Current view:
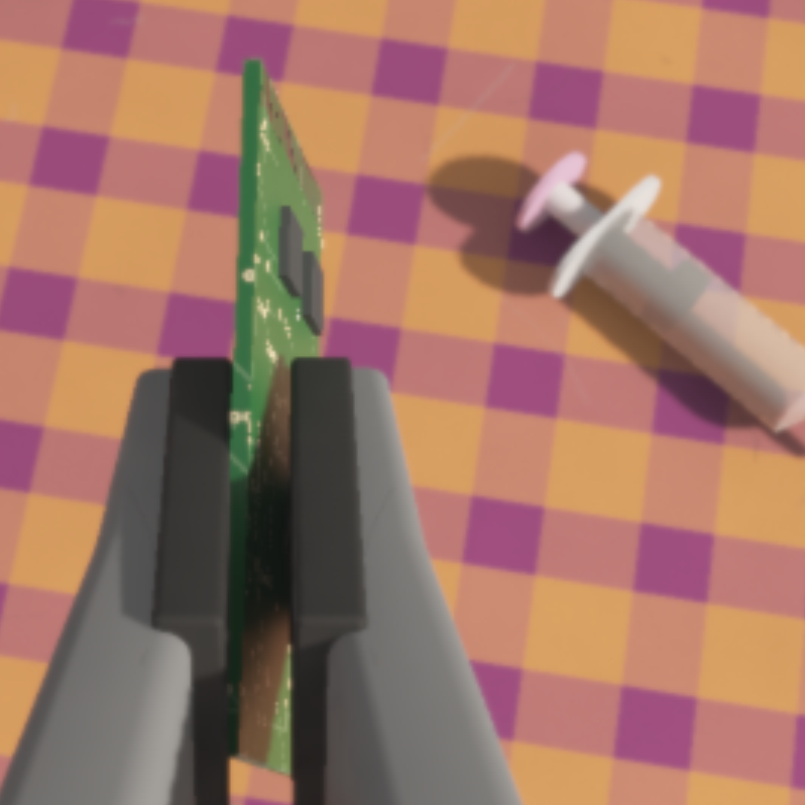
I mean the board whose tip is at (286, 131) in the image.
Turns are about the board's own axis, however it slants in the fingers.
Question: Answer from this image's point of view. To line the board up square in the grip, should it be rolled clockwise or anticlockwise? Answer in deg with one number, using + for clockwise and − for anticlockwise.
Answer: 10
